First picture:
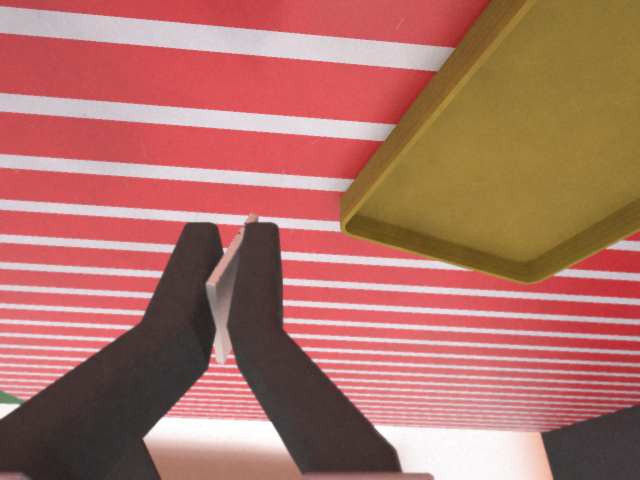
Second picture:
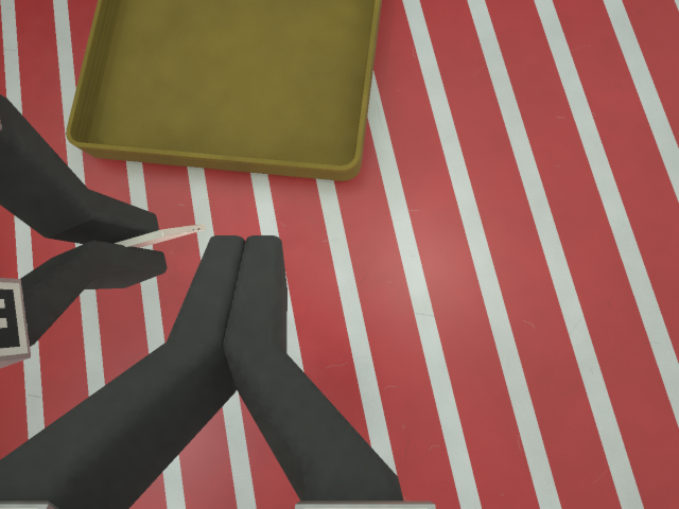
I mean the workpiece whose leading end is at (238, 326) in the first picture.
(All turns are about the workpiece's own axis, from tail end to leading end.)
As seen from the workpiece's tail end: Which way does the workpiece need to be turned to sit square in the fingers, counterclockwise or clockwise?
Counterclockwise

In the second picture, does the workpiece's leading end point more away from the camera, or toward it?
Toward
